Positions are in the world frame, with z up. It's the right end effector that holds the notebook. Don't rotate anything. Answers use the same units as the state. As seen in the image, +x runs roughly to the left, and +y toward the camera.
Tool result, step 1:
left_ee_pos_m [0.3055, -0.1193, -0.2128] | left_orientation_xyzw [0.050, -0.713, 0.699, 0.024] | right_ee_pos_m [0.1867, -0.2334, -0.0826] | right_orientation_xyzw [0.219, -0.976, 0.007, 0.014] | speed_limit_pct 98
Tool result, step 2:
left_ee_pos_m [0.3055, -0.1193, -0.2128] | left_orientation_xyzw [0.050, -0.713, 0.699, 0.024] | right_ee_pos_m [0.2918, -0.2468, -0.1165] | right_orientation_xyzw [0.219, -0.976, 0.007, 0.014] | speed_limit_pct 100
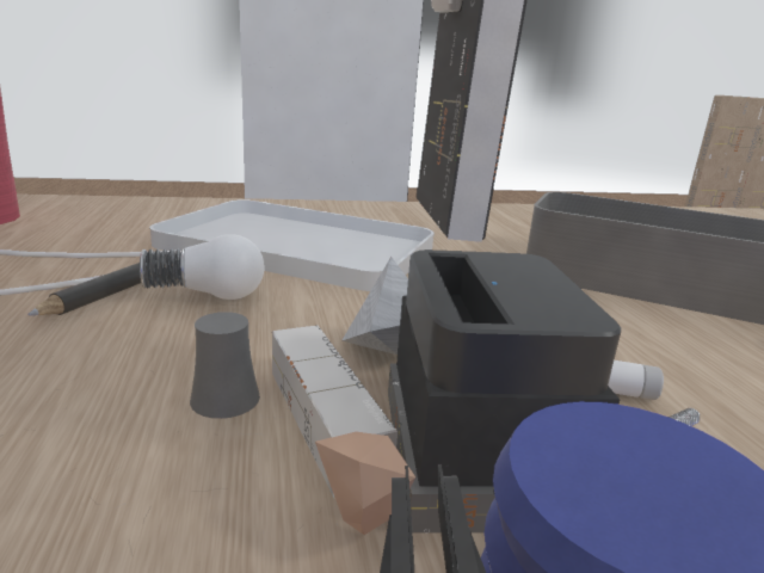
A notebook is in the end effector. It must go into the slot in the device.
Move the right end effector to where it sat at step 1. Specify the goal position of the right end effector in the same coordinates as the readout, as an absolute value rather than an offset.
[0.1867, -0.2334, -0.0826]
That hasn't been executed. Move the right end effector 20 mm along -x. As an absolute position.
[0.2718, -0.2468, -0.1165]
